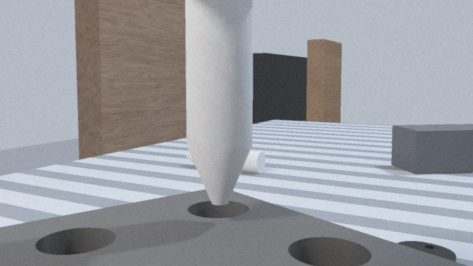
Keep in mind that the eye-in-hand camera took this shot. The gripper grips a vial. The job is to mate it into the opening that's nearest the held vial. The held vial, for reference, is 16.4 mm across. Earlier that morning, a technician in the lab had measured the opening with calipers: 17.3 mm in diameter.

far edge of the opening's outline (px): (218, 200)
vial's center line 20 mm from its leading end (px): (219, 124)
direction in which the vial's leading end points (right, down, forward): [0.00, 1.00, 0.08]
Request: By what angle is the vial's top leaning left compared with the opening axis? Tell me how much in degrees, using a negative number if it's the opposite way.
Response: 0
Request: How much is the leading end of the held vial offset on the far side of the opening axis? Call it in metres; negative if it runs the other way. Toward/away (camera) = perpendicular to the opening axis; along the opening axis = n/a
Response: -0.0124
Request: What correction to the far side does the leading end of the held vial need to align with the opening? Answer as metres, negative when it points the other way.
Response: +0.0124
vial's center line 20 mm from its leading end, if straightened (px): (219, 124)
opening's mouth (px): (218, 208)
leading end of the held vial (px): (219, 203)
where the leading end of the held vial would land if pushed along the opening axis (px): (219, 222)
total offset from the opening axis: 0.0124 m
